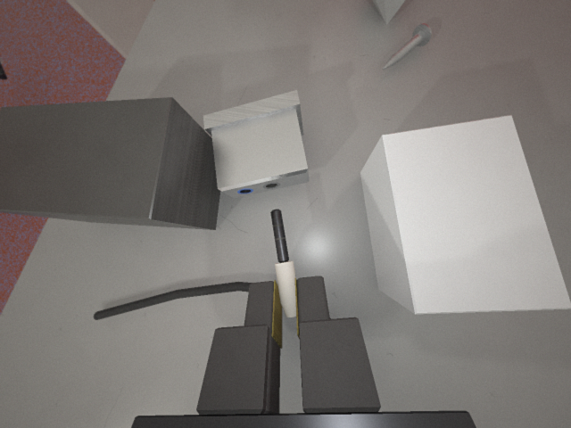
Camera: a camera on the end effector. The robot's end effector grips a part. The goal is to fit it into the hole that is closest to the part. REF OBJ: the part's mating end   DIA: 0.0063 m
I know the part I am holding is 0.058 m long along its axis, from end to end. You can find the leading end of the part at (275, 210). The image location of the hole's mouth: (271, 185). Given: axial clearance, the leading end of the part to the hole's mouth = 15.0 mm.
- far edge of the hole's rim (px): (271, 187)
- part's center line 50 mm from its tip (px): (290, 300)
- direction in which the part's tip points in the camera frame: [-0.16, -0.97, 0.19]
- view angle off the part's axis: 77.6 degrees
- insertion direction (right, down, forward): [-0.17, -0.97, 0.19]
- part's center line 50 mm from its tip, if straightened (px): (290, 300)

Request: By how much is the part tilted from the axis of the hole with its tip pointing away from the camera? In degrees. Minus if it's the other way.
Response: 0.0

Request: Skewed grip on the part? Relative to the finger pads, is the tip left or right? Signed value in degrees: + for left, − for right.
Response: +2.4

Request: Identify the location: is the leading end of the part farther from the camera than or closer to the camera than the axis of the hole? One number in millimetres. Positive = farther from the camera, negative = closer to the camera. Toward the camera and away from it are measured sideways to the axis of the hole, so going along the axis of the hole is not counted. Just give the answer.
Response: 0
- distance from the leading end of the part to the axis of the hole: 0 mm
